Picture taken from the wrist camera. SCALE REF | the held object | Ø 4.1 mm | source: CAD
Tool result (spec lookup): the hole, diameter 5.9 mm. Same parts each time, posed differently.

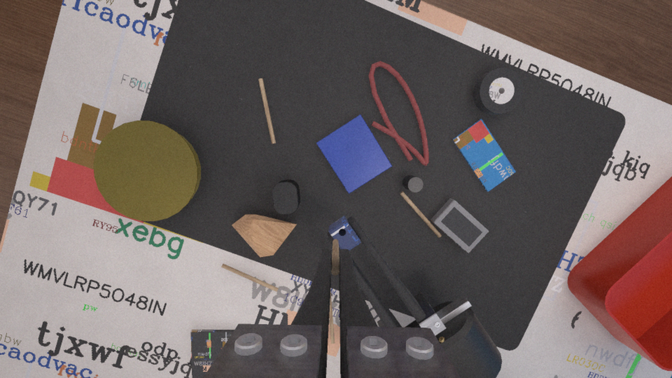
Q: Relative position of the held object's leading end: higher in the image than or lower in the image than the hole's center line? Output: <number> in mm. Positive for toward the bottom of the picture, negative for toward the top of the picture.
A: 3.2
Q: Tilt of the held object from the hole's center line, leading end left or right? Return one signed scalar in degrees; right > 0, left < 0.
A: 0.0
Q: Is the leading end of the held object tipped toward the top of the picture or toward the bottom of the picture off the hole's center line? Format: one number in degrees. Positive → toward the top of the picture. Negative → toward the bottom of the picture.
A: 0.0

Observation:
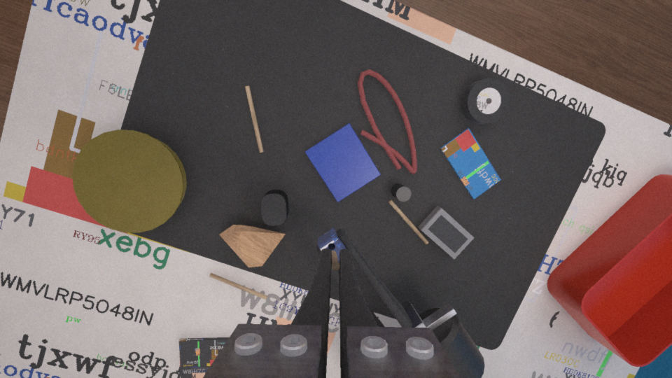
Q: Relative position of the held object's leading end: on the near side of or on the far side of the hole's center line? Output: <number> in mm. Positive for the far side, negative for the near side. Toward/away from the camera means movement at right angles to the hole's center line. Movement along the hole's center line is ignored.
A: -0.7
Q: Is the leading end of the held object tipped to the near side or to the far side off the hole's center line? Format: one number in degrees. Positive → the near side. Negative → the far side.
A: -11.7

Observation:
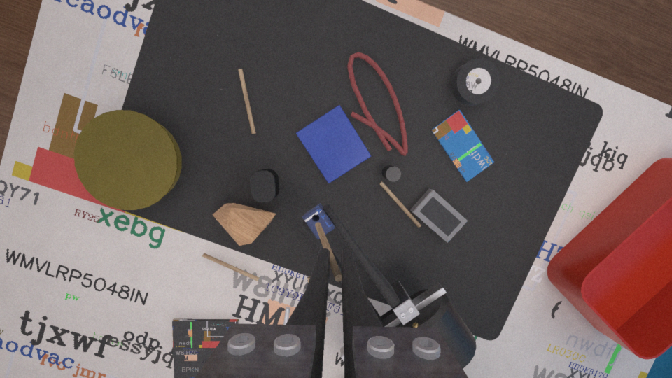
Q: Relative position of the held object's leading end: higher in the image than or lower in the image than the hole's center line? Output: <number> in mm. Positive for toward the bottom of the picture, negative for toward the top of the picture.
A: 1.2
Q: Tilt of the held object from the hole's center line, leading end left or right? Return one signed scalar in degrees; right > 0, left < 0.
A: -13.1
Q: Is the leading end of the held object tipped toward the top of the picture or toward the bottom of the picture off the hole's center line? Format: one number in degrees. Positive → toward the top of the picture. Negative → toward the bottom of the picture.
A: 15.3

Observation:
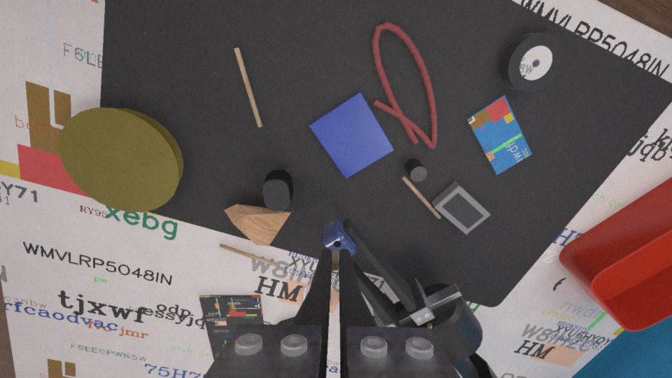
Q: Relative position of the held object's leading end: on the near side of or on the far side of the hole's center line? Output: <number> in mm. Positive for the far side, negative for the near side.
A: 1.2
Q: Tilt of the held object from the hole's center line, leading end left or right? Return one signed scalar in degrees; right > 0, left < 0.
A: -0.2
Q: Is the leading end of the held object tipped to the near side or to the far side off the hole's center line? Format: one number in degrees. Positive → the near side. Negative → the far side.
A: -28.6

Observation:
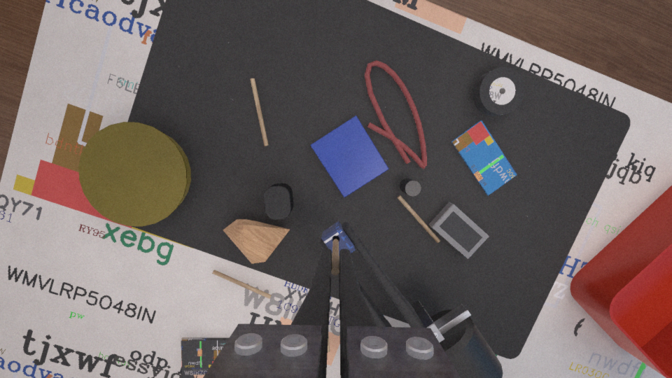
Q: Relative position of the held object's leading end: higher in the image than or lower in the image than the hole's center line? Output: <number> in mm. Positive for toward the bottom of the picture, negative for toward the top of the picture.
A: 0.0
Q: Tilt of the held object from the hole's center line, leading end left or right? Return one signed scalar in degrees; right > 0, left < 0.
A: 0.0
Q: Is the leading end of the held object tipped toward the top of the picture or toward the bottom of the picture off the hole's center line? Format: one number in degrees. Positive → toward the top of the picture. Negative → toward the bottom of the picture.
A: 0.0

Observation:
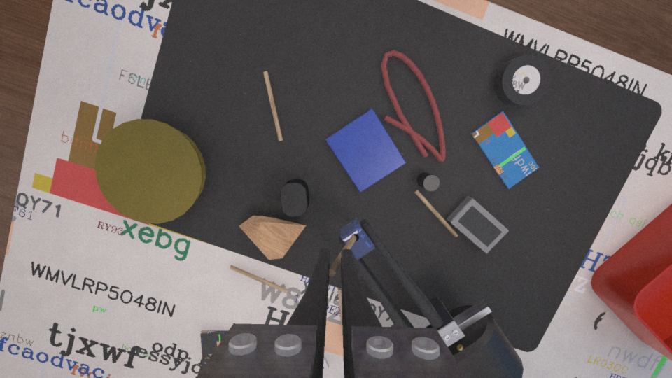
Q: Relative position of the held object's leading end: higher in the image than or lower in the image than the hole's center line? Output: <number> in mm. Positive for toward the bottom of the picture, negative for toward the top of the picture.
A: -1.4
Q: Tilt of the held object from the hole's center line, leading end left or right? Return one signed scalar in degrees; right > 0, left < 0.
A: 11.9
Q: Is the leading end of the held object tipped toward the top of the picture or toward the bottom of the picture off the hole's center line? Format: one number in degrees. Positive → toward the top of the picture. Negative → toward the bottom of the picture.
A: 1.1

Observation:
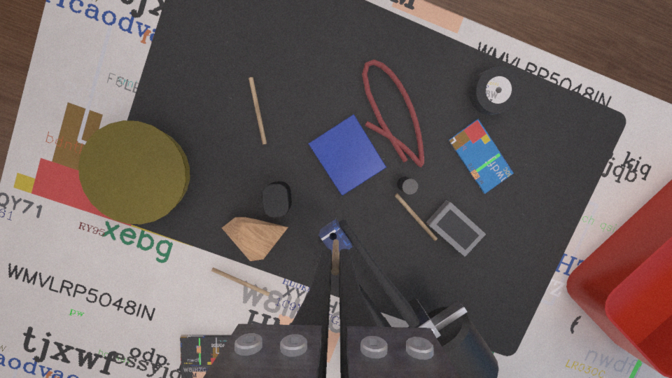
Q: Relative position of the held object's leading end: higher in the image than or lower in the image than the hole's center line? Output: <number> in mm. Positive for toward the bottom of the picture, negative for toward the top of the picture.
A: 1.9
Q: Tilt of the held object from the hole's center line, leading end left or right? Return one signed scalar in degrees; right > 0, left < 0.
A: 0.1
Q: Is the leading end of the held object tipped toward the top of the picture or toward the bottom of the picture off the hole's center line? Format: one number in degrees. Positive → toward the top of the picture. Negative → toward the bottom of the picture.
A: -0.2

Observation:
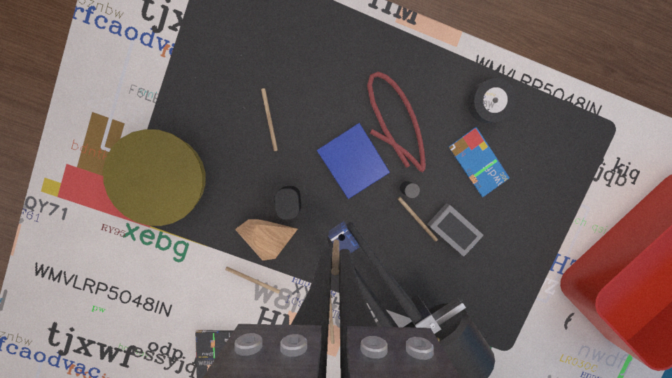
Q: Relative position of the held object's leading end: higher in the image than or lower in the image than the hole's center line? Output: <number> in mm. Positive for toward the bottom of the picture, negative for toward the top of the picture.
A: -2.9
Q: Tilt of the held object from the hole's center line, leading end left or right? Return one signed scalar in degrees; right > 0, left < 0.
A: 0.3
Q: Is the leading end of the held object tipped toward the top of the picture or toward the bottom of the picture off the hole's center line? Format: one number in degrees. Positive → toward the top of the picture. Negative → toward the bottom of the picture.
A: -0.2
